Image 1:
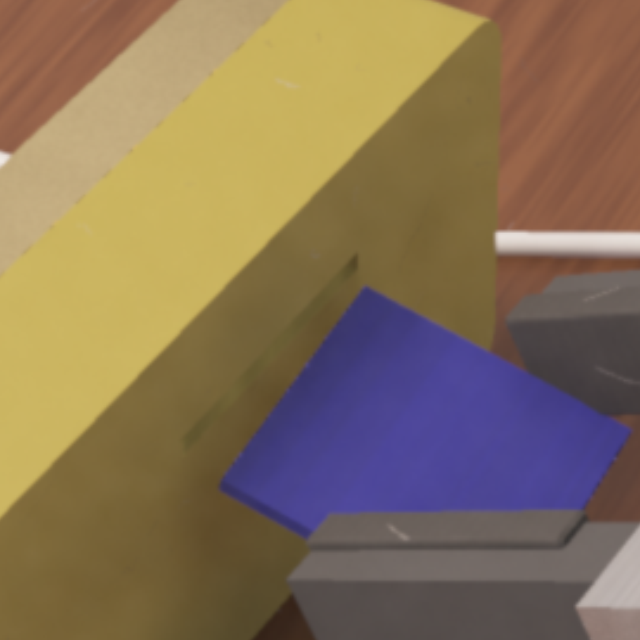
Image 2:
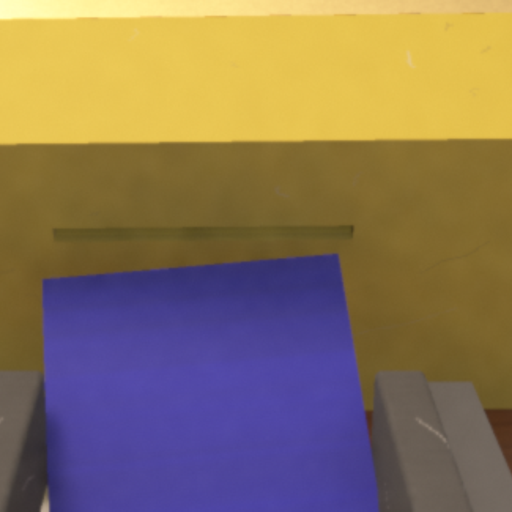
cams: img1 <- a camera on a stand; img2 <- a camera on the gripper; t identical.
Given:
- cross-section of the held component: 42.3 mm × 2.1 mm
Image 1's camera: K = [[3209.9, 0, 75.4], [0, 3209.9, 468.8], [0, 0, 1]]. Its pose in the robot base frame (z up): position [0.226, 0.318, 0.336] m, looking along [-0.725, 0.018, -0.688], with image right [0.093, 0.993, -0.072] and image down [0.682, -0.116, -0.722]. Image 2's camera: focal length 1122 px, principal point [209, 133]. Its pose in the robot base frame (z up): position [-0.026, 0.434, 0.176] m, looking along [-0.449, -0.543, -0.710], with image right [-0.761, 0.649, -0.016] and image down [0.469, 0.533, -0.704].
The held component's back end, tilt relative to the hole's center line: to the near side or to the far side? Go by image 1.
far side
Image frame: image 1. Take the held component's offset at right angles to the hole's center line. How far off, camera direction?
1 mm too far from the camera.
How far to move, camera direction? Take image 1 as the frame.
1 mm toward the camera.
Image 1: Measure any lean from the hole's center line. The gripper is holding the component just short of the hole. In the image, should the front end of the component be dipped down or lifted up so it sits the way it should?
down
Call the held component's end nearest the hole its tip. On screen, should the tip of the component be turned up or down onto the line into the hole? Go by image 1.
down
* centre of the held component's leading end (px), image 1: [293, 384]
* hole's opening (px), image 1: [272, 351]
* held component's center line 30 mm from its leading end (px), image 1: [492, 493]
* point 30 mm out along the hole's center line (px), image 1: [469, 430]
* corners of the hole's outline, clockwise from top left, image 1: [357, 252], [357, 269], [182, 456], [181, 438]
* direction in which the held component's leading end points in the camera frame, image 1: [-0.85, -0.48, 0.19]
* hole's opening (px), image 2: [203, 233]
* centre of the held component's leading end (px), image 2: [191, 268]
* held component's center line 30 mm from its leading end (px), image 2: [212, 482]
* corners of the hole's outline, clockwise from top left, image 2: [52, 228], [353, 225], [352, 239], [54, 242]
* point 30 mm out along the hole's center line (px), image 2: [202, 418]
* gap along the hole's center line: 0.4 cm
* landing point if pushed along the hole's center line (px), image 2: [191, 245]
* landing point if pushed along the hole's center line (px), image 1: [266, 373]
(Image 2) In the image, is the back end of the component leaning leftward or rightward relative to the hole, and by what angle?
Rightward, 6°
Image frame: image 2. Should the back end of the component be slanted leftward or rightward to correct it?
It should be slanted leftward.
